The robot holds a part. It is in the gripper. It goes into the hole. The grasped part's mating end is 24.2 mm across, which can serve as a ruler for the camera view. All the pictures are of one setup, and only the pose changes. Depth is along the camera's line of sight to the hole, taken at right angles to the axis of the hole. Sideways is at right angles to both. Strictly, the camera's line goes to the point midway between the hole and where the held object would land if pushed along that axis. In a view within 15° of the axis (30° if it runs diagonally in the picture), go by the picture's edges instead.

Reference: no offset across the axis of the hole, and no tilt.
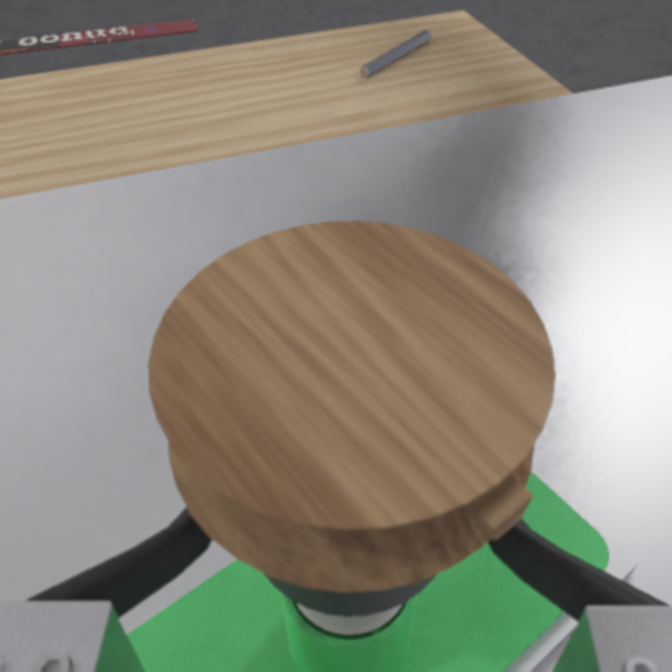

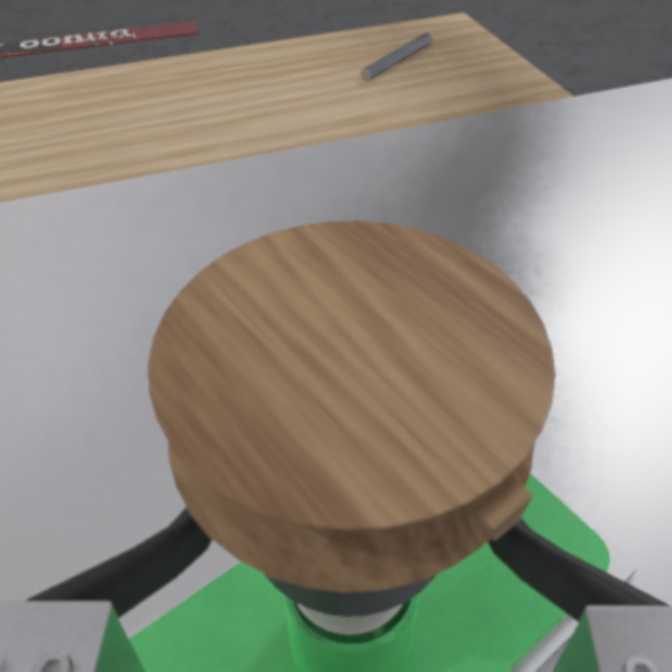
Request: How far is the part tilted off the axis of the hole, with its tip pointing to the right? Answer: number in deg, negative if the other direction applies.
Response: 0
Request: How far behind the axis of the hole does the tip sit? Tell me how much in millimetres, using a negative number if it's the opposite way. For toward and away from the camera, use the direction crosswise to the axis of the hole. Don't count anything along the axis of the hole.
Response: 0
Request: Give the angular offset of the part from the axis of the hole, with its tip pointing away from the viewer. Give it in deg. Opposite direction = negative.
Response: 0
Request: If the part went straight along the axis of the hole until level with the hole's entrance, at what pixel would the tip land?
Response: [350, 577]

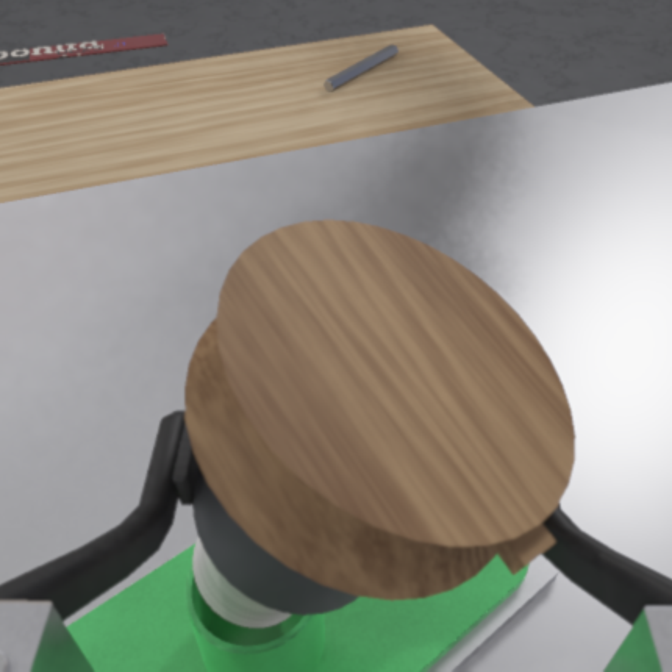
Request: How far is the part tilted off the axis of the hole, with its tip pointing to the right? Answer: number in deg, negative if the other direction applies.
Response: -22
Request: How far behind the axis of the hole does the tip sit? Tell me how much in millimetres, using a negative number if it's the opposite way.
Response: 0
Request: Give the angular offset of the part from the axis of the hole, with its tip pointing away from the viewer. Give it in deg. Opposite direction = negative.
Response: +8
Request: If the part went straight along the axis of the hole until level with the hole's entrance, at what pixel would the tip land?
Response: [254, 580]

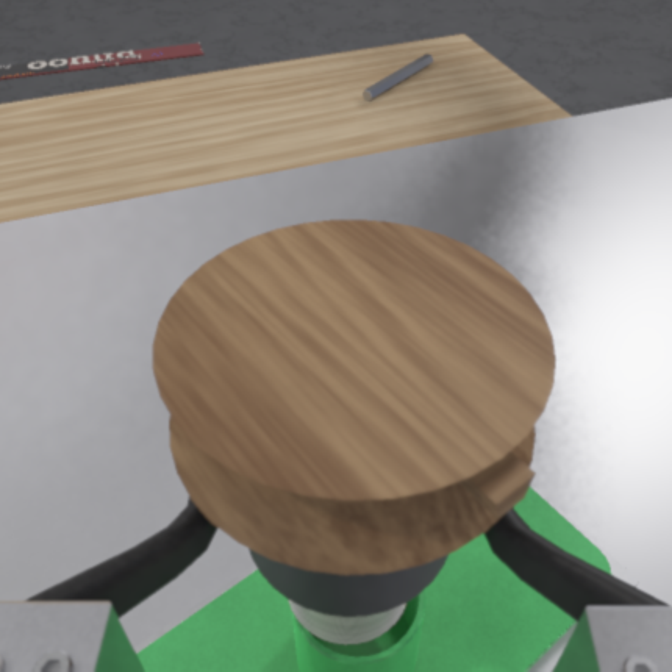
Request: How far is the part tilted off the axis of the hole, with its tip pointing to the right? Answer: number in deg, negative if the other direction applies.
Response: -1
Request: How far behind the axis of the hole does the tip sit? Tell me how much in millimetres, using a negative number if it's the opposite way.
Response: -2
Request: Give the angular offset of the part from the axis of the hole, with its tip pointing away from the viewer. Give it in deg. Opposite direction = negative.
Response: -2
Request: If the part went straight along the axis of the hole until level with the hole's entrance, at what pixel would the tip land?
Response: [347, 600]

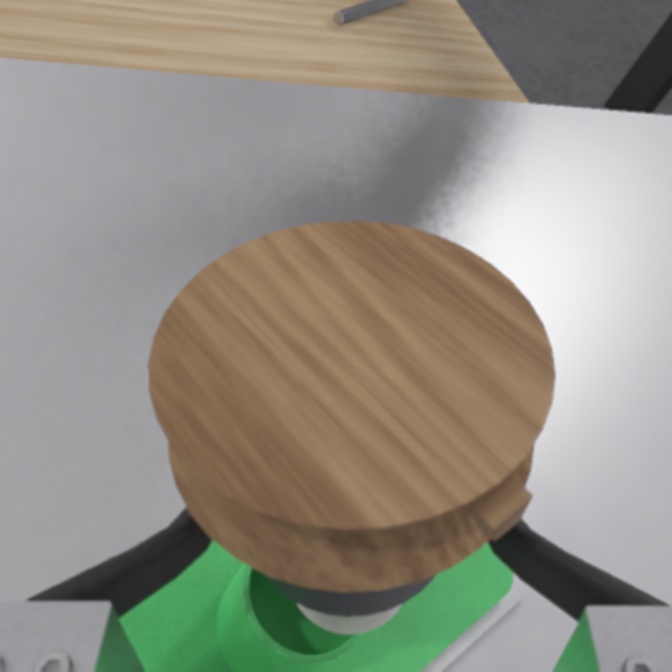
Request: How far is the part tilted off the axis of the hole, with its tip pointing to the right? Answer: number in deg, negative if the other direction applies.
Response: +19
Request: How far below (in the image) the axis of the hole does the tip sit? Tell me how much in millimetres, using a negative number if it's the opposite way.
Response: -1
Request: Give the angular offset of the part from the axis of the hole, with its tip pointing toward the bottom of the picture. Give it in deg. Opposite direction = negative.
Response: +7
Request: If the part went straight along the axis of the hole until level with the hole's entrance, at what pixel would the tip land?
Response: [340, 583]

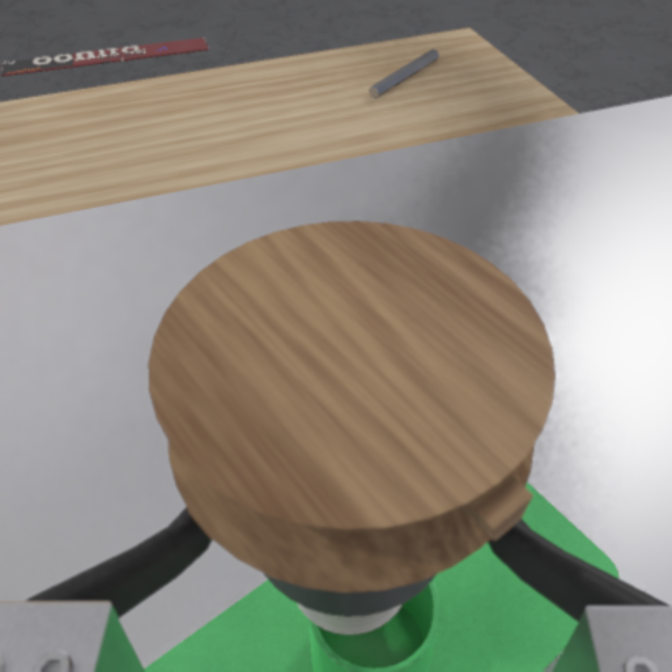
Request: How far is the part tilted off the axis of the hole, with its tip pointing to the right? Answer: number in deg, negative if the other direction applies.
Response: 0
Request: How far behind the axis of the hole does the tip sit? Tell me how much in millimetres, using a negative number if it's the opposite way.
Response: +1
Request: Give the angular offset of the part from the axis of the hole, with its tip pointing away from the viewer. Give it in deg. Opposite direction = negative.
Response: 0
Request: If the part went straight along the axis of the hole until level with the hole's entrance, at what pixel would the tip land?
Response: [349, 598]

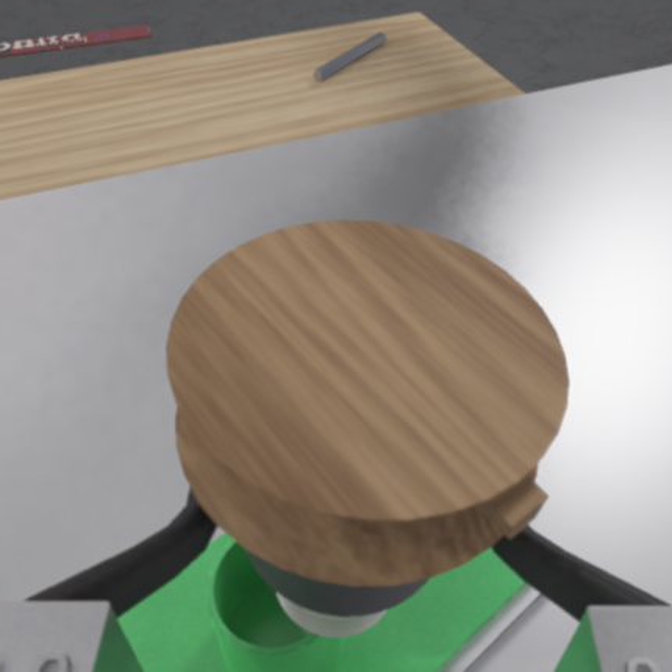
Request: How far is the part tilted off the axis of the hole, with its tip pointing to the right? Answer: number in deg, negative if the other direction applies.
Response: -5
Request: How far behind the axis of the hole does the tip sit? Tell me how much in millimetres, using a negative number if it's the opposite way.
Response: -2
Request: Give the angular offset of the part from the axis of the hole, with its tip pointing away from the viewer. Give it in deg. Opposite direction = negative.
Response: -1
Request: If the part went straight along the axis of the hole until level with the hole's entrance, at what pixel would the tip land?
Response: [335, 583]

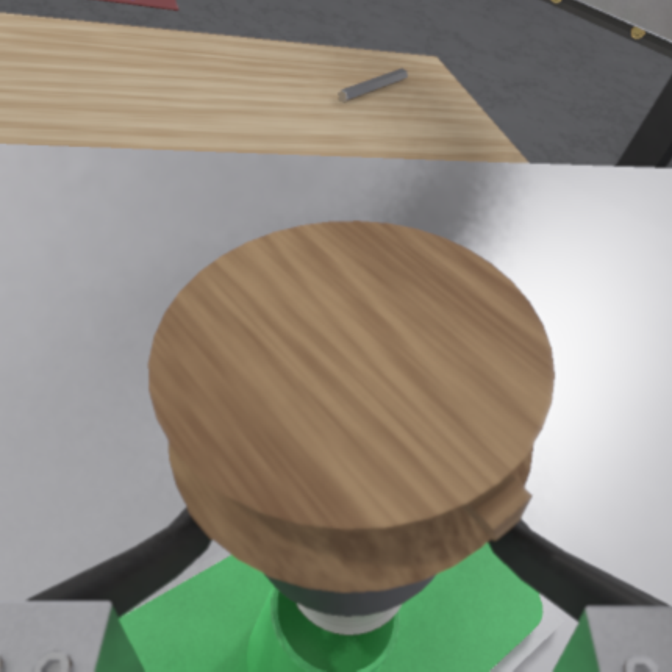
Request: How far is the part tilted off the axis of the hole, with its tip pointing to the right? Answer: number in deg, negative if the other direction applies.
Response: +13
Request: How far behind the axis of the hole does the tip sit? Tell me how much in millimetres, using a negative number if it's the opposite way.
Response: +2
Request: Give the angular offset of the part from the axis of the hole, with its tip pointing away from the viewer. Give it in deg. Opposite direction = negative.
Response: +8
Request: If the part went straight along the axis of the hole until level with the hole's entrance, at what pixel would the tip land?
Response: [336, 595]
